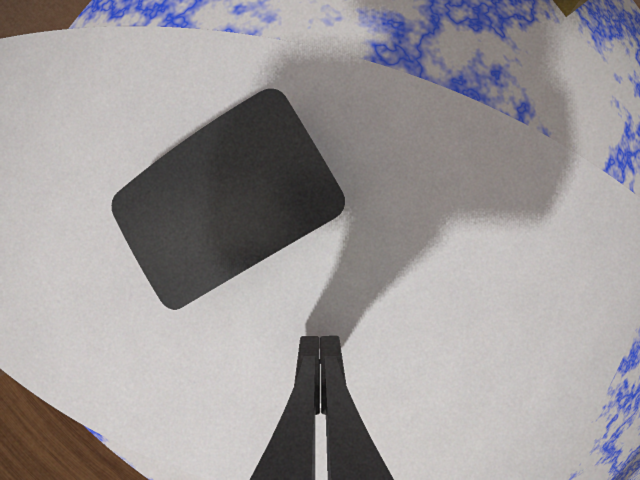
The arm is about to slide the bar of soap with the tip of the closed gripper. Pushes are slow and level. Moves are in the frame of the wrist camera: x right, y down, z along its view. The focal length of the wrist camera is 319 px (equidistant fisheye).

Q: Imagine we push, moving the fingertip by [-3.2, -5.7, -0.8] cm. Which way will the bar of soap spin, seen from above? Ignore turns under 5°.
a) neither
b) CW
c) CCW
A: a
